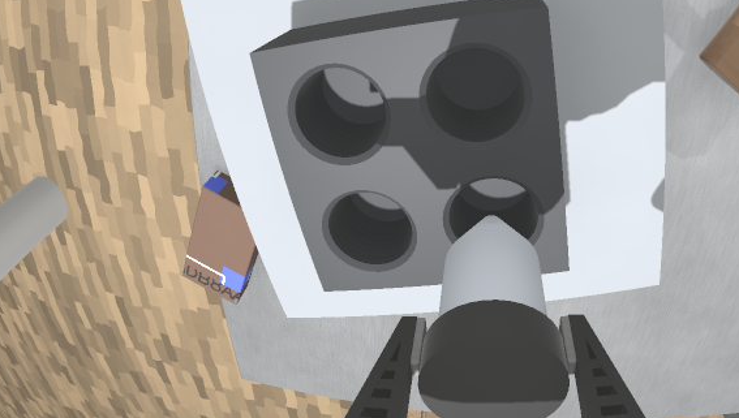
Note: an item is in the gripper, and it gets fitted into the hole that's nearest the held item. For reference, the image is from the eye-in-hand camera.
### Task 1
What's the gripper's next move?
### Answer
It's lined up and straight, so slide it straight in.
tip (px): (491, 224)
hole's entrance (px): (493, 221)
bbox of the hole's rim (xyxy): [448, 181, 538, 257]
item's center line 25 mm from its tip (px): (492, 266)
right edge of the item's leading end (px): (501, 224)
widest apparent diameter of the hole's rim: 90 px
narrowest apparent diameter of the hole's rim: 76 px
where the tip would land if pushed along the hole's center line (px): (491, 221)
